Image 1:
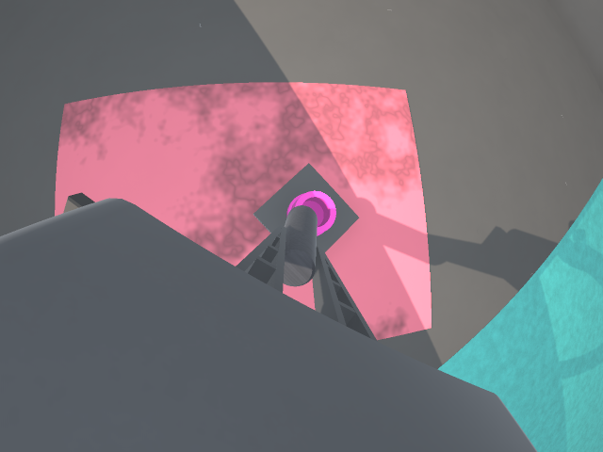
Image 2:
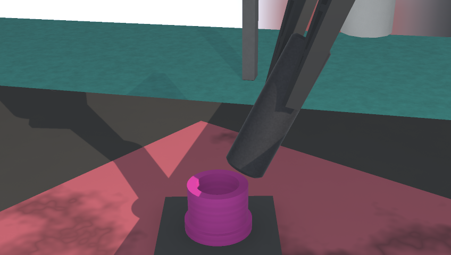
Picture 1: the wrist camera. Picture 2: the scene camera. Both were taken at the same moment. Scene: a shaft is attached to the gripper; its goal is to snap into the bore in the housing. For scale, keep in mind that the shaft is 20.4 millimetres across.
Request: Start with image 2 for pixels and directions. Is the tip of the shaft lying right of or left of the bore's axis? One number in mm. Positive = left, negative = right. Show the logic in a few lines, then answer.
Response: Tip at [243, 168], bore at [217, 183]
Gap along the axis ≈ 10.3 mm
Pushed straight in, it lands at [243, 187]
Its miss has a component of 25.6 px right
Scale that way ≈ 2.0 px/mm
Offset = 25.6 / 2.0 = 12.8 mm
=> -12.8
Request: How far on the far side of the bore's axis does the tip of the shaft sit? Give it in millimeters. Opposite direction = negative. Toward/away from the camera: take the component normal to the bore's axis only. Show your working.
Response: Image 2: tip at [243, 168], bore at [217, 183]
Image 1: tip at [302, 219], bore at [315, 212]
Let g be the gap along the axis, d the offset away from image 2's camera, and s the offset to the right in image 2
s ≈ 12.8 mm
In image 2 it looks 7.1 mm out along the axis: 0.87 g + 0.49 d - 0.01 s = 7.1
In image 1 it looks 0.3 mm across the axis (down is positive): 0.96 d + 0.29 s = 0.3
Solving: g = 10.3 mm, d = -3.6 mm
=> -3.6
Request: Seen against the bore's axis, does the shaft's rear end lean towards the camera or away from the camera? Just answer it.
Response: Away
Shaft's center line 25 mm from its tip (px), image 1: [299, 233]
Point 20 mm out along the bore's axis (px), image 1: [322, 208]
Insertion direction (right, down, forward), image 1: [-0.18, 0.08, 0.98]
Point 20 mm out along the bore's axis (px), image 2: [216, 147]
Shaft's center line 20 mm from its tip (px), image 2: [262, 133]
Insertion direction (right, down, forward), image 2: [0.01, 0.92, 0.39]
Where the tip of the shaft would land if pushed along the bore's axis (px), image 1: [299, 220]
